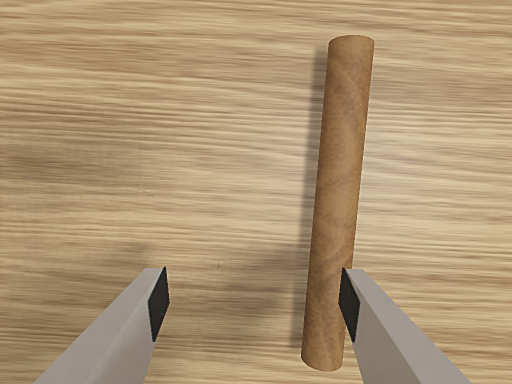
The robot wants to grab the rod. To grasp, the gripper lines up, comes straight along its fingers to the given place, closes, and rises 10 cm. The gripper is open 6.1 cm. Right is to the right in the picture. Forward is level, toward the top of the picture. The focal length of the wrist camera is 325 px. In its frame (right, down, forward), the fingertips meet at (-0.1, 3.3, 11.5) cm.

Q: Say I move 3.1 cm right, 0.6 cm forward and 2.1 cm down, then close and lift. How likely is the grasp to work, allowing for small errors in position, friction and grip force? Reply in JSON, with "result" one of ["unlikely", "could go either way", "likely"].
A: {"result": "could go either way"}
